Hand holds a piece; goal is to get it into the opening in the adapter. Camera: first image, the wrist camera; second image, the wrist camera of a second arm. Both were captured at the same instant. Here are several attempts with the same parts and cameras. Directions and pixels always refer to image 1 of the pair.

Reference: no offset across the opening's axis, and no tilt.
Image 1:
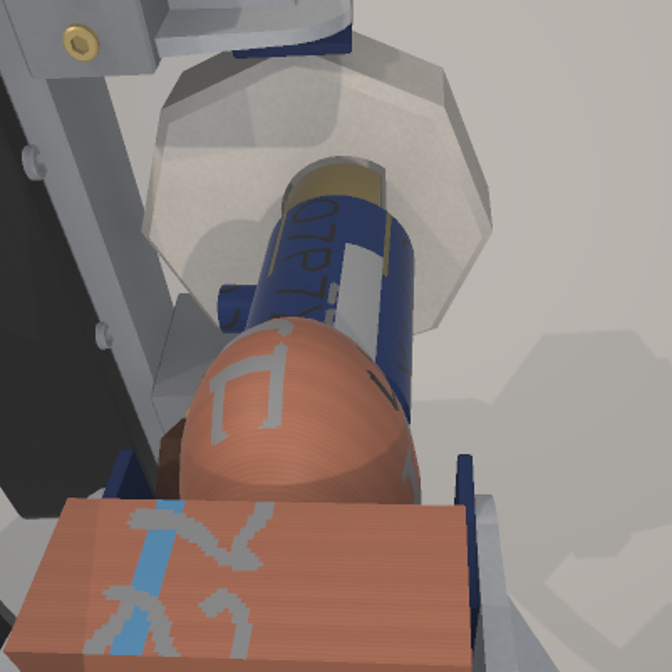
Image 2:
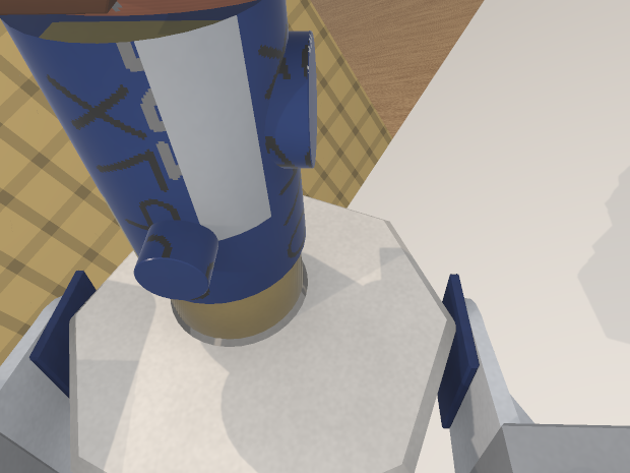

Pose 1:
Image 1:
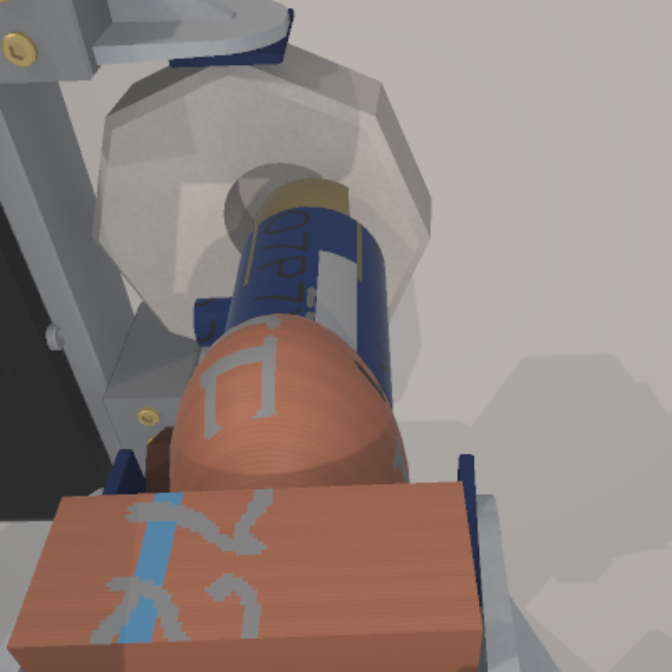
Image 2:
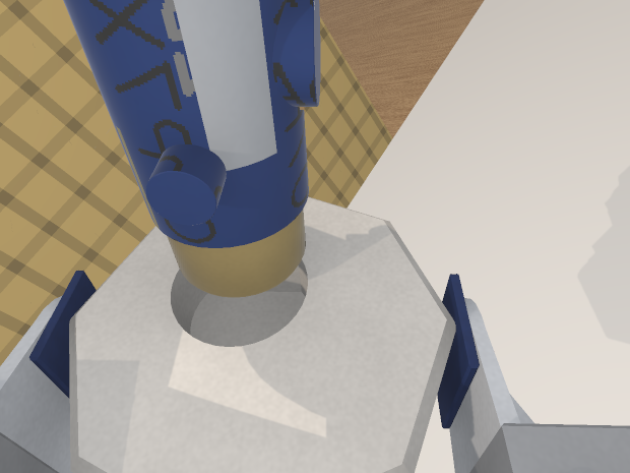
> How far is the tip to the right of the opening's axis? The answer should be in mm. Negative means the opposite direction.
+5
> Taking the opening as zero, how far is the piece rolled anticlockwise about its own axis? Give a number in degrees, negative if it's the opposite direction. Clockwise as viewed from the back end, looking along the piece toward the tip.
0

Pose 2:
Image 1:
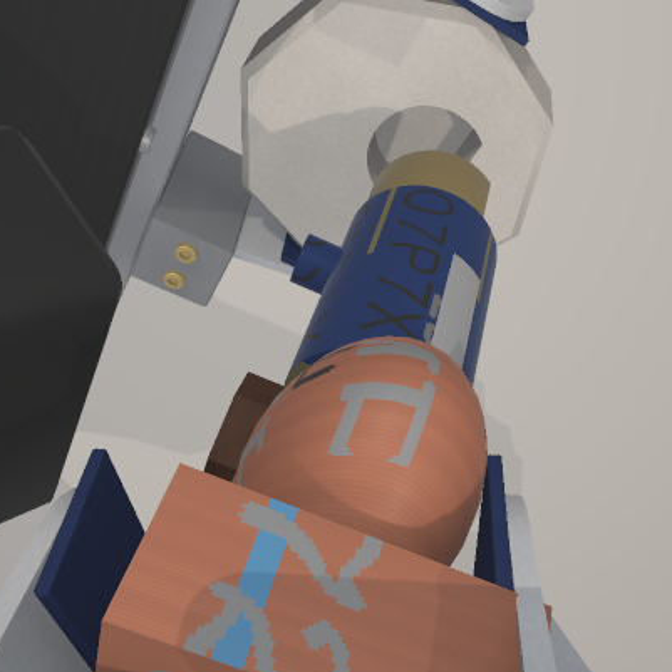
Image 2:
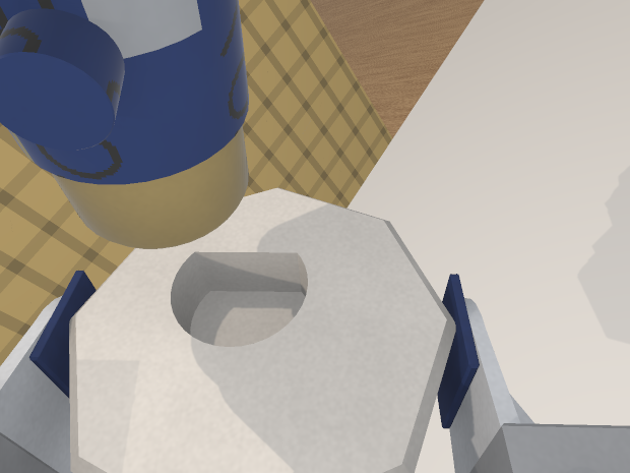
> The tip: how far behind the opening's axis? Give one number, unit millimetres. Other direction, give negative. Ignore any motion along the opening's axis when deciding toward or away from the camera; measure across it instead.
-5
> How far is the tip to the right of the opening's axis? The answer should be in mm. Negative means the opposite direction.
+3
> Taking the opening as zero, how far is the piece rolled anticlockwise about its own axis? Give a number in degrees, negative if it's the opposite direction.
+9

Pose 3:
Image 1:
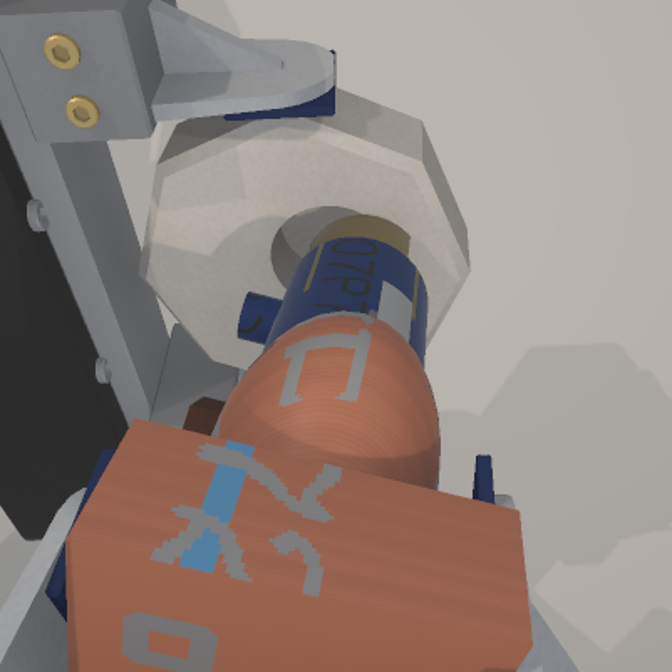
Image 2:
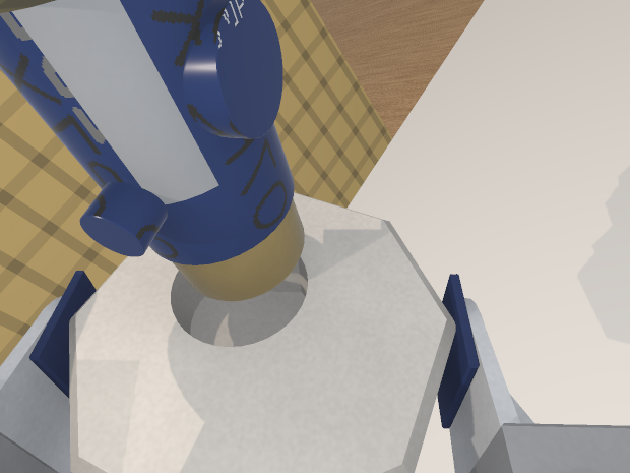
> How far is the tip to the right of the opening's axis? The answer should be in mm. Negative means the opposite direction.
+6
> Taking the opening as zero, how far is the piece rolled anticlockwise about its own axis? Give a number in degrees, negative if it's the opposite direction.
-15
